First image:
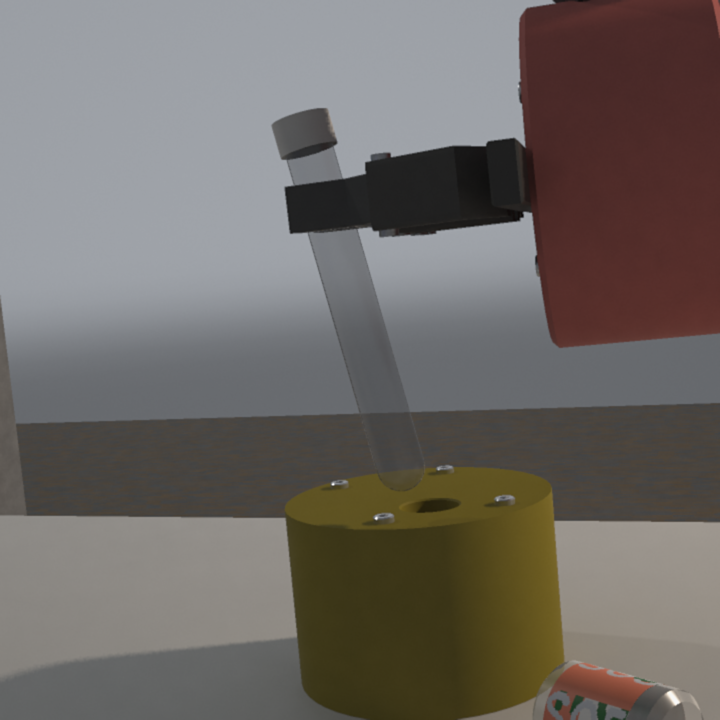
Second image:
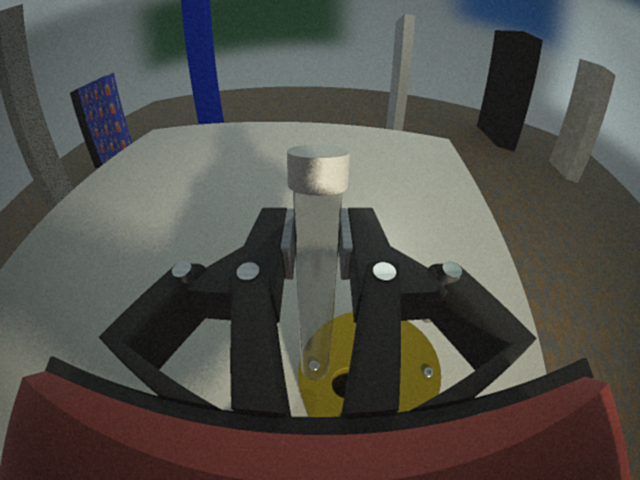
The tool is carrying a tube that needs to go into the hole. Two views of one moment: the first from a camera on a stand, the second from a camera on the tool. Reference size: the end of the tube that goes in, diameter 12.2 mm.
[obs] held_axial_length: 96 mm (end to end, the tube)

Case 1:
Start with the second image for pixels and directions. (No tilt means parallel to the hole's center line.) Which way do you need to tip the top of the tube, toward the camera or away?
toward

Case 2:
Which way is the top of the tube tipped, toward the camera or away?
away

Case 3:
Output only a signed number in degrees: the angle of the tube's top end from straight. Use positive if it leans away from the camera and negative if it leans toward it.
12

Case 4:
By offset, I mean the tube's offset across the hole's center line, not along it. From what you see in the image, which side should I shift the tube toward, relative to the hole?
The right
